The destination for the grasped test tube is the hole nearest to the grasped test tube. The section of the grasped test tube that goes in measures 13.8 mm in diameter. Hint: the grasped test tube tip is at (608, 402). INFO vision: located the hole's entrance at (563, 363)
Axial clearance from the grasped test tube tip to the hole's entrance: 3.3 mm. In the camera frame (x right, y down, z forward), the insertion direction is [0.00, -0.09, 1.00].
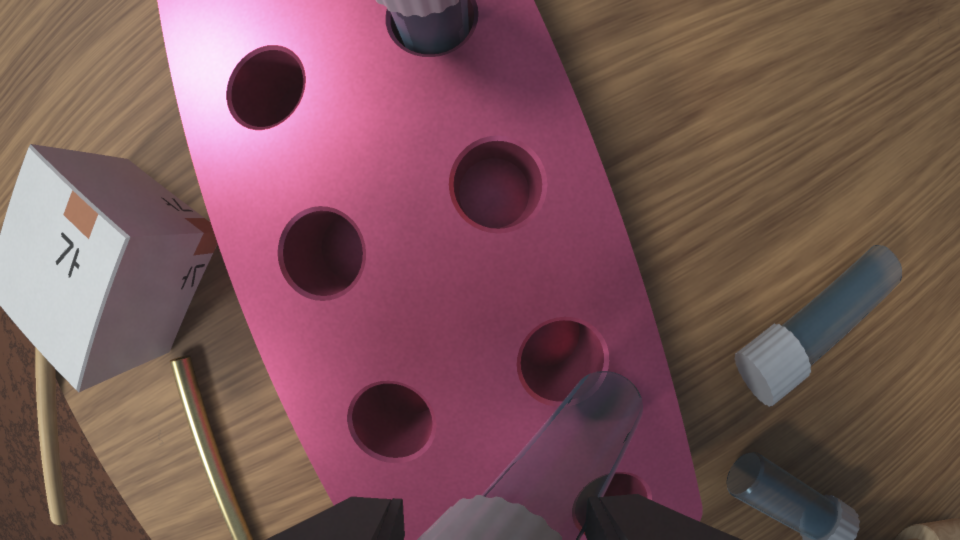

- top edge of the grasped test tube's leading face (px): (609, 372)
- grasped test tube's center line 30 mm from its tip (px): (548, 494)
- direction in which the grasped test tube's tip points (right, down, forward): [0.49, -0.19, 0.85]
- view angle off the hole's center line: 19°
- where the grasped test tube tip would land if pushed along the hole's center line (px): (604, 396)

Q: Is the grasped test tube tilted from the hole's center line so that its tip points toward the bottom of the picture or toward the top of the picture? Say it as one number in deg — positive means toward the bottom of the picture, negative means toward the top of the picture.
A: -6

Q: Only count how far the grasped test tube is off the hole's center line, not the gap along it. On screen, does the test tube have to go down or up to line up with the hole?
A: Up

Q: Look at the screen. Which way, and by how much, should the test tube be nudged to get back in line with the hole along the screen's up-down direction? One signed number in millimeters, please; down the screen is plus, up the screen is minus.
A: -7.1 mm

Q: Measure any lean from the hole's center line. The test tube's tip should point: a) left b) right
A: a

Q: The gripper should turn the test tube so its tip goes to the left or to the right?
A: So the tip goes to the left.
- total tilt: 30°
